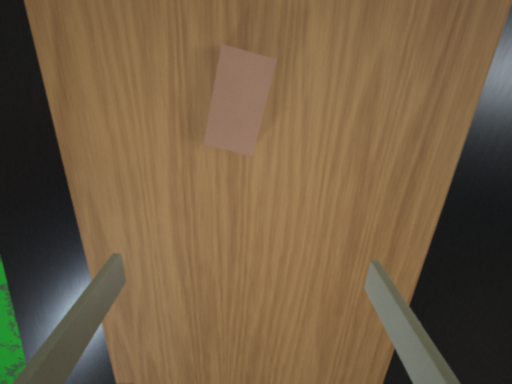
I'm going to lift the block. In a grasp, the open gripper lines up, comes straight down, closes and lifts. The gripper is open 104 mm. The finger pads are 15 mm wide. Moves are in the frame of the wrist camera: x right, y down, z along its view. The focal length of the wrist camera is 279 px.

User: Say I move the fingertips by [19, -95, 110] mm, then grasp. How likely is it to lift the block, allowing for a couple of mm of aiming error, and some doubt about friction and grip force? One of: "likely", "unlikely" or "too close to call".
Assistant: too close to call

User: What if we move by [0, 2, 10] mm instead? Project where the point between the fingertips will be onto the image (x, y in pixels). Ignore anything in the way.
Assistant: [247, 268]

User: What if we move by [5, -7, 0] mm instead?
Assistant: [257, 254]
